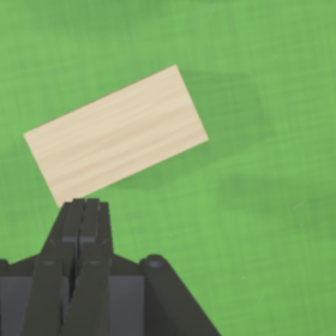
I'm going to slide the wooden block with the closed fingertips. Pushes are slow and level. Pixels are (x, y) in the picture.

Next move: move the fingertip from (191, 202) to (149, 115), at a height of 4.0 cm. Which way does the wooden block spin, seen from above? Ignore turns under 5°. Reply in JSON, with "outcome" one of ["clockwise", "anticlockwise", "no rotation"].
{"outcome": "anticlockwise"}
